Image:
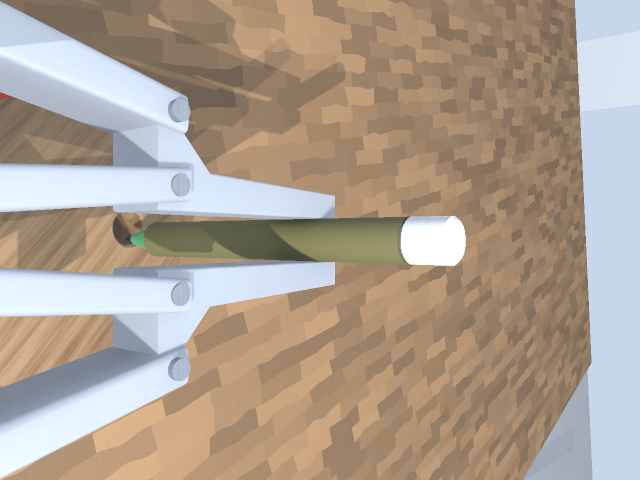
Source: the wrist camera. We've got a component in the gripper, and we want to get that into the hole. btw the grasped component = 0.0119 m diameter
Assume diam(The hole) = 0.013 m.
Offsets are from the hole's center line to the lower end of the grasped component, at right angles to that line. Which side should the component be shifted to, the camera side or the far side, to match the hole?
The far side, 3 mm.
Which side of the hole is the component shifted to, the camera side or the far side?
The camera side, 3 mm.
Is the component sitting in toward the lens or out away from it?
in
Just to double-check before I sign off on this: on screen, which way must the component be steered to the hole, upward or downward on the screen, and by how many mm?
Upward, 4 mm
